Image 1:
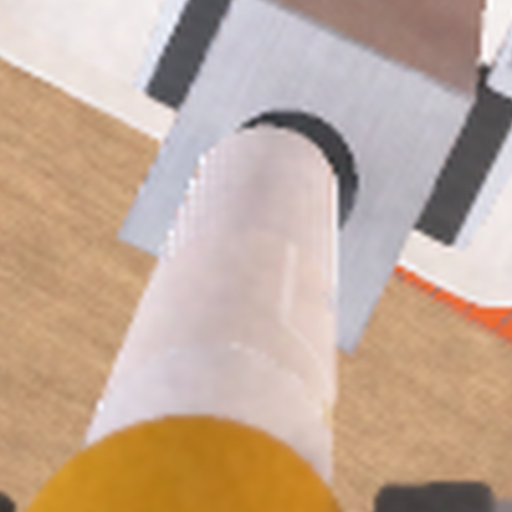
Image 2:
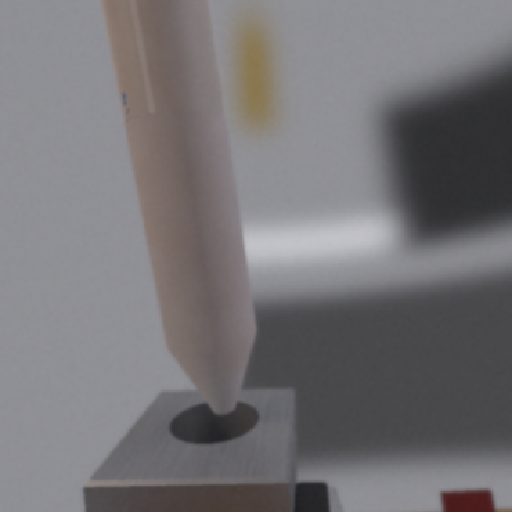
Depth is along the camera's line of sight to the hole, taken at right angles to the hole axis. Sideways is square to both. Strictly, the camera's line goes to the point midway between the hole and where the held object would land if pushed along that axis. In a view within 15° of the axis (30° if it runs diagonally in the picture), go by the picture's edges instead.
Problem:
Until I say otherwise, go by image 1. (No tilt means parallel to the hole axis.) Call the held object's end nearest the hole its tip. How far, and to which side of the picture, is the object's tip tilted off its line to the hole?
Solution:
5° to the left
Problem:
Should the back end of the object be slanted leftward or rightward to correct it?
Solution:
It should be slanted leftward.
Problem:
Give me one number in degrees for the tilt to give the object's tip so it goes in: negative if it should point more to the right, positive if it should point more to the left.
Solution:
-5°
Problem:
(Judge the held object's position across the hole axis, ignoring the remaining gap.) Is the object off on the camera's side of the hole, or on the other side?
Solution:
the camera's side
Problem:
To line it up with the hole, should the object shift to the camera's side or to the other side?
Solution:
the other side
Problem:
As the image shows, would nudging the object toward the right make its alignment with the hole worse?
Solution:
No
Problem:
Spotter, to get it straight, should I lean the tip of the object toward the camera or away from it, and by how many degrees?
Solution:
Toward the camera, 3°
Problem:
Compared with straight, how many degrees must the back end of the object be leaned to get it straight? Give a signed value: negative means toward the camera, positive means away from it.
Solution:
+3°
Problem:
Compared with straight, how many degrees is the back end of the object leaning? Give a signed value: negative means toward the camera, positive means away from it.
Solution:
-3°
